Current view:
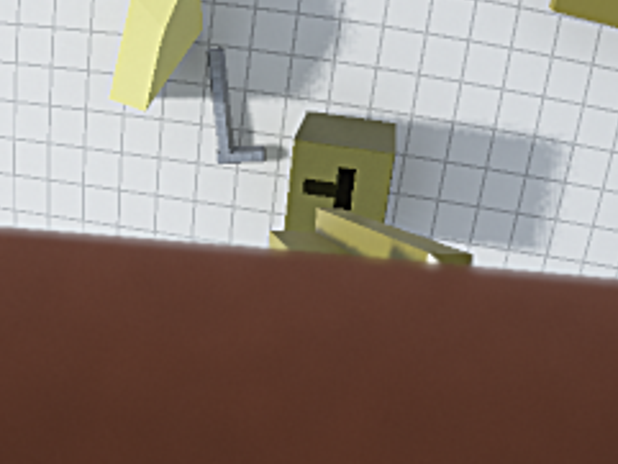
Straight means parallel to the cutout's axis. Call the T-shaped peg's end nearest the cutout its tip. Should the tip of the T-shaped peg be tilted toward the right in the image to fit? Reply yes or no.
yes

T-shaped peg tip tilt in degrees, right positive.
-9

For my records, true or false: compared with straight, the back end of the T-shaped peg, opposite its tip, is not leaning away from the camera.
True

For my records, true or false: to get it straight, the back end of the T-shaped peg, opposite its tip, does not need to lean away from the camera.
False

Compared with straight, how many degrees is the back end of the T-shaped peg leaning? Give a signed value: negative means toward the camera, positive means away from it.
-20°

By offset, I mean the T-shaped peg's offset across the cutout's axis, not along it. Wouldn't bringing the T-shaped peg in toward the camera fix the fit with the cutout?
No
